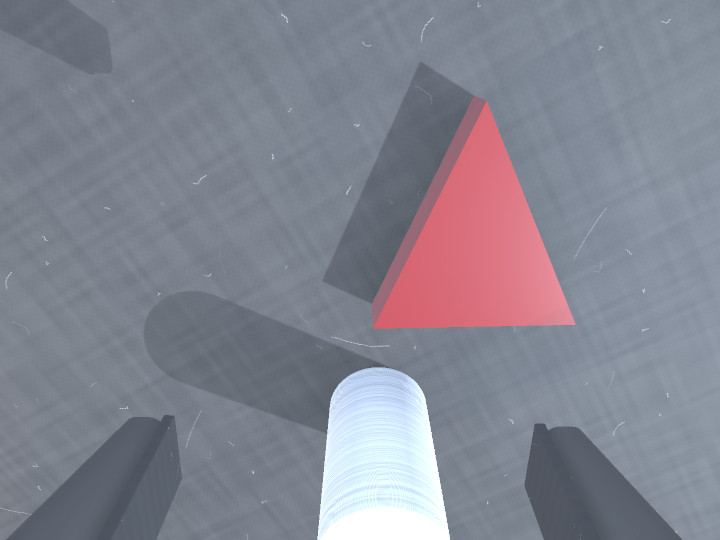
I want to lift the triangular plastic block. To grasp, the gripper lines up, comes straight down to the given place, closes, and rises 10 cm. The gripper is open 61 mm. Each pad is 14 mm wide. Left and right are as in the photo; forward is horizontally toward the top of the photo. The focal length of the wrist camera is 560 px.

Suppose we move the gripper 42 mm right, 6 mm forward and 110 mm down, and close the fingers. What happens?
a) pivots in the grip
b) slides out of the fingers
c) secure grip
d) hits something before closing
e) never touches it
c

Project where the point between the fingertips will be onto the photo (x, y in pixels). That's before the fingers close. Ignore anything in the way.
(478, 227)
